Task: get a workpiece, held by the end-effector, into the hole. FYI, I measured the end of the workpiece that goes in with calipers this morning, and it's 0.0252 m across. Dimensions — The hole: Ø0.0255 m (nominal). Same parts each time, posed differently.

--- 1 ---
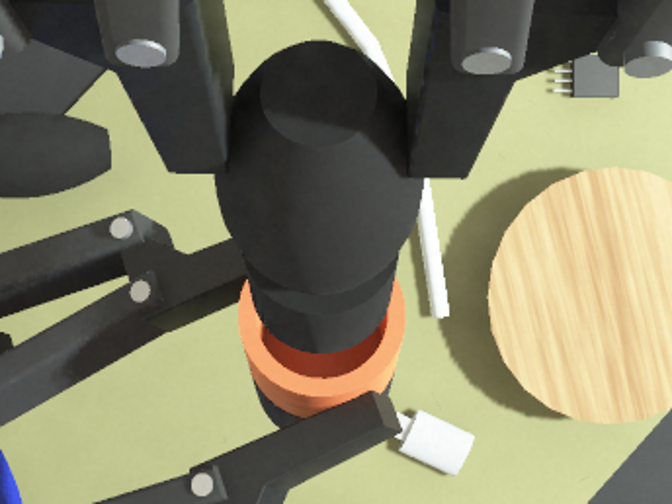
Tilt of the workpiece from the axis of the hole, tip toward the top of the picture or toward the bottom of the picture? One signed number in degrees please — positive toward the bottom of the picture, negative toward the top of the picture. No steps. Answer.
0

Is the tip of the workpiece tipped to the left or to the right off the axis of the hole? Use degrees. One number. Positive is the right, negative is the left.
0

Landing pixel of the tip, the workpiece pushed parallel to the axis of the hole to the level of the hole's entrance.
(322, 313)

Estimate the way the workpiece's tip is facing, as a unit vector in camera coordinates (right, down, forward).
[-0.02, 0.29, 0.96]

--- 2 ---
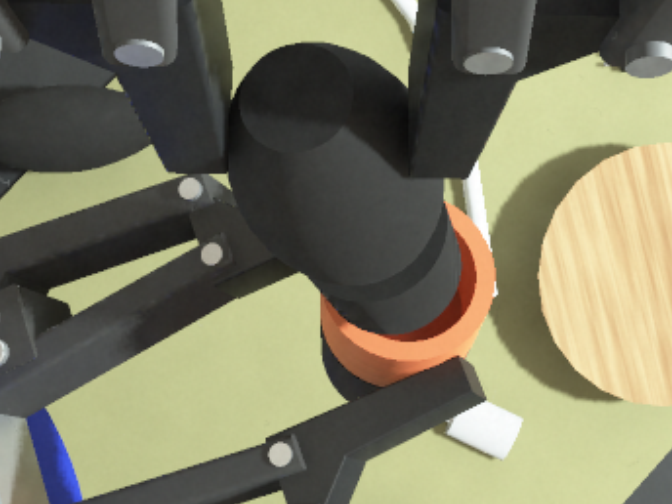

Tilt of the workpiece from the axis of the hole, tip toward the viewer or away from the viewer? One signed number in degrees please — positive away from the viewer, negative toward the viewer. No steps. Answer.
5

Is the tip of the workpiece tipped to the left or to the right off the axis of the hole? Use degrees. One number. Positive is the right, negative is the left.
10

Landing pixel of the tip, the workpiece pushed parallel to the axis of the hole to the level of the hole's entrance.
(389, 279)

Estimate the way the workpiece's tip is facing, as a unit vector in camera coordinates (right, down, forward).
[0.17, 0.24, 0.96]

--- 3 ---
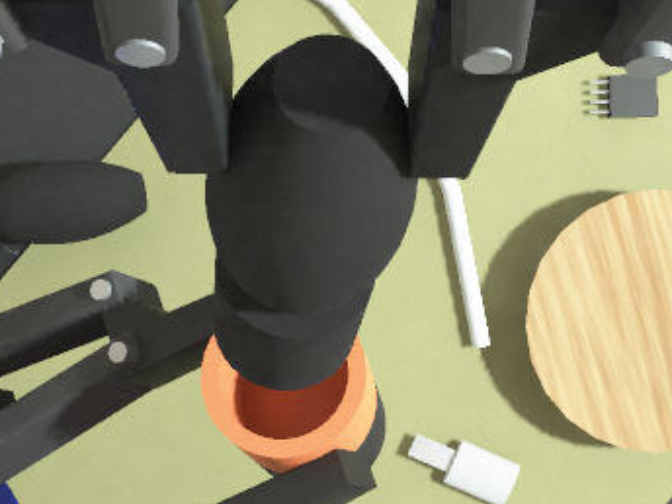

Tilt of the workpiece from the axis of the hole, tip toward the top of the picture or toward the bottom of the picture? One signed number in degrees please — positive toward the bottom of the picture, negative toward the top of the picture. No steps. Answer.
6

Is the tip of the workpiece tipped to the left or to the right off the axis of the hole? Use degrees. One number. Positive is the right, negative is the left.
-12

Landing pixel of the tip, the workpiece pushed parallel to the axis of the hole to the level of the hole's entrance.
(302, 354)

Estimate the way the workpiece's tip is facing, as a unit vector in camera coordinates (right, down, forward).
[-0.12, 0.39, 0.91]

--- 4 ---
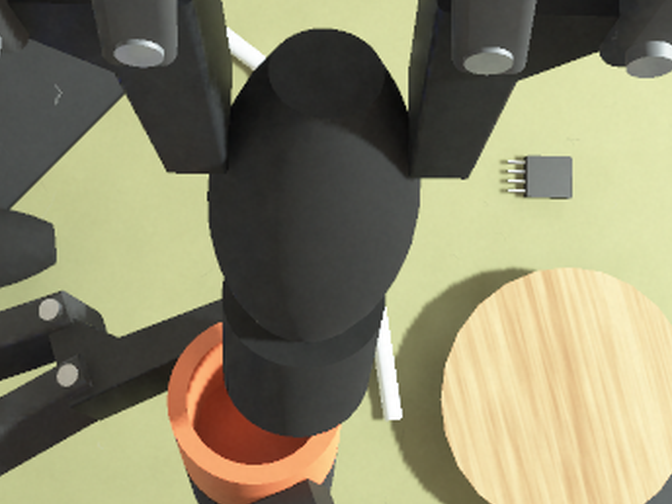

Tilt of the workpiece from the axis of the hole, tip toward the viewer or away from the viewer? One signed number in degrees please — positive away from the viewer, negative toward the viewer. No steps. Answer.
-8

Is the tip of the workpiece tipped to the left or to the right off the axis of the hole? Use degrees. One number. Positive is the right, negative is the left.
-3

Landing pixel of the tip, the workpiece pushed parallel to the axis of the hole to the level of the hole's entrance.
(295, 398)

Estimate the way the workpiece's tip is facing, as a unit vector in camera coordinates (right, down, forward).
[-0.09, 0.51, 0.86]
